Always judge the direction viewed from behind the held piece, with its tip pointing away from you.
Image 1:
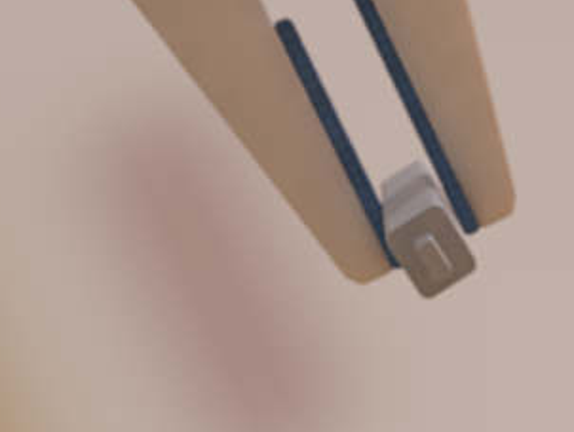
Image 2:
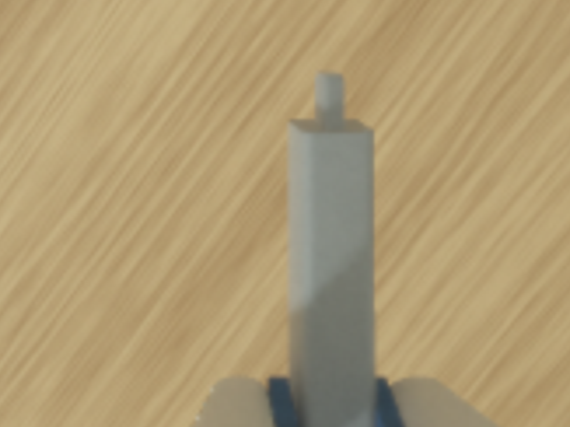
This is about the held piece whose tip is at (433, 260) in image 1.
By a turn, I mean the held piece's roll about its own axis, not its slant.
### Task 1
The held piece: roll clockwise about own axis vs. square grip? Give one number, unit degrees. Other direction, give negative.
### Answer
7
